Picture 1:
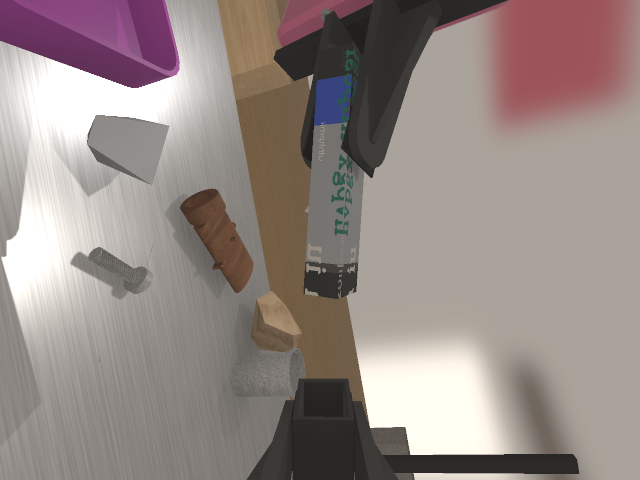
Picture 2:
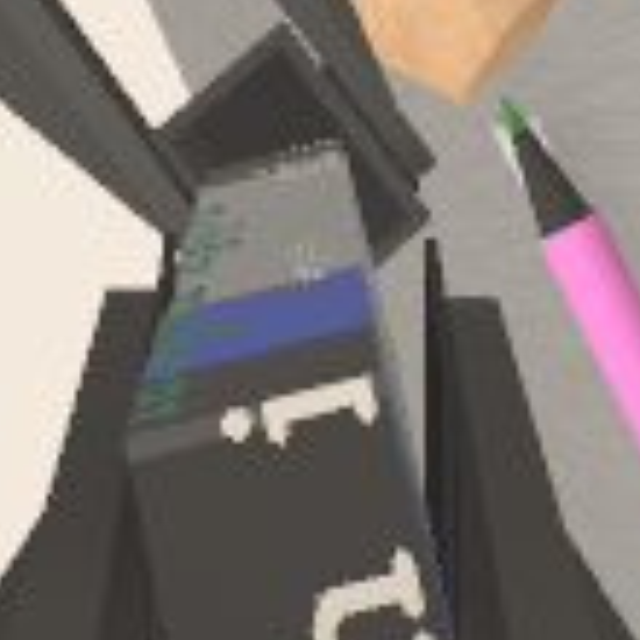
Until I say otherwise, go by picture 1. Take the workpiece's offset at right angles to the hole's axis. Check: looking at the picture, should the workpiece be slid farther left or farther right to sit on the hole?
Farther left
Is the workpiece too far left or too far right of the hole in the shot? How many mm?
Right, 2.6 mm
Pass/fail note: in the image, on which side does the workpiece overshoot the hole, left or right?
Right
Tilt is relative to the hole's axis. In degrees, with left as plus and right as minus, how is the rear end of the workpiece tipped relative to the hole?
-3.4°
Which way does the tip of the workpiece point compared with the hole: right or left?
Left
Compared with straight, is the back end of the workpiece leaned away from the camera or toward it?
Away from the camera
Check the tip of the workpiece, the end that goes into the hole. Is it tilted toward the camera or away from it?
Toward the camera
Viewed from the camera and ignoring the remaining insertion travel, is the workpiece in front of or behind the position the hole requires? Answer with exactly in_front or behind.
behind
